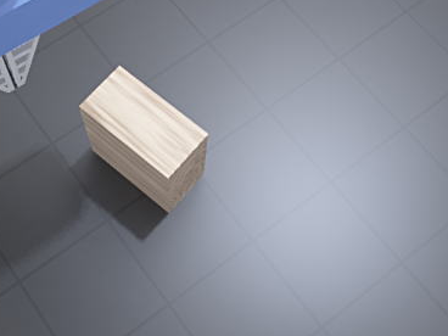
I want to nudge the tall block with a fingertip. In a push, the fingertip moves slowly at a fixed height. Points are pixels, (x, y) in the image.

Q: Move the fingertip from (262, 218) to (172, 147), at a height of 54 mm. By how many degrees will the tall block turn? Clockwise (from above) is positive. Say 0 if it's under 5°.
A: 0
